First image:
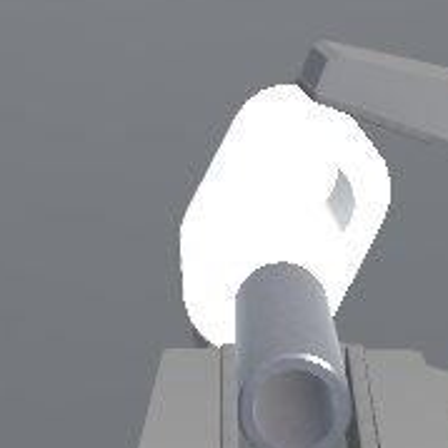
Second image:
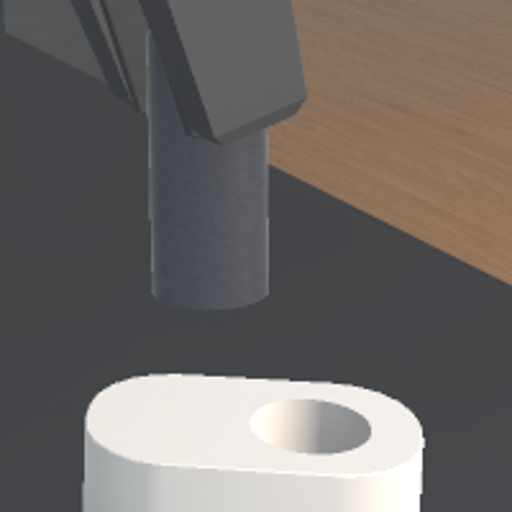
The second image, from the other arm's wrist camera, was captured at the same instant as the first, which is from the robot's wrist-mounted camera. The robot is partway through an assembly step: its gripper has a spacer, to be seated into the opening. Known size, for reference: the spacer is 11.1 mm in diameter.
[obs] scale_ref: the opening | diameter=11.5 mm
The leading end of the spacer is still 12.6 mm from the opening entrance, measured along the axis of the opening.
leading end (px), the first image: (281, 308)
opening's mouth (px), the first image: (309, 203)
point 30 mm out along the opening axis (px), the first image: (347, 286)
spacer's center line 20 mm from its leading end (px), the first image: (291, 387)
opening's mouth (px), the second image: (310, 425)
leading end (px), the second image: (210, 290)
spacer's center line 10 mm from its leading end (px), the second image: (208, 186)
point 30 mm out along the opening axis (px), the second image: (323, 116)
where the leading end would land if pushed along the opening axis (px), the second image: (206, 417)
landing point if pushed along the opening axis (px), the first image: (270, 271)
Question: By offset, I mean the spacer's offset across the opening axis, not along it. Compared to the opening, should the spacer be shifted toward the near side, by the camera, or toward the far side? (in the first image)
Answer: Toward the near side, 6.4 mm.
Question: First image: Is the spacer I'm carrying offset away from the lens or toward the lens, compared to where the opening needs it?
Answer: It's offset away from the lens.
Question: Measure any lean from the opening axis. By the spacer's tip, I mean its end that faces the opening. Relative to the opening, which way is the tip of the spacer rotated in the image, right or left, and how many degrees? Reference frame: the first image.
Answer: Right, 3 degrees
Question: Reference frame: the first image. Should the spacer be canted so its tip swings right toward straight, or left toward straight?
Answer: Left
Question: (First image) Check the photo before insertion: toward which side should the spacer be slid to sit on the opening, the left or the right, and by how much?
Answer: The right, 7.5 mm
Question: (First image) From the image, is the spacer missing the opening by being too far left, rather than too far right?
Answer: Yes
